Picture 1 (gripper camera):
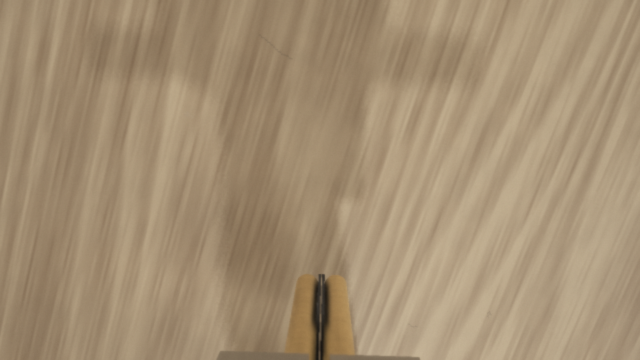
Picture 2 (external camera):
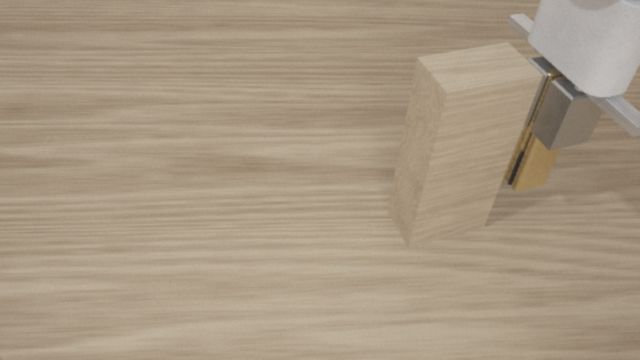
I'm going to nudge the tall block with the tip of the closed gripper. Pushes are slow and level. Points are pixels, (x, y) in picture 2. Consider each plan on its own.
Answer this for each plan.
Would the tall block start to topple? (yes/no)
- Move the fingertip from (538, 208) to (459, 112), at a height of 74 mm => yes
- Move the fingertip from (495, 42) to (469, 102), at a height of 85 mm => yes
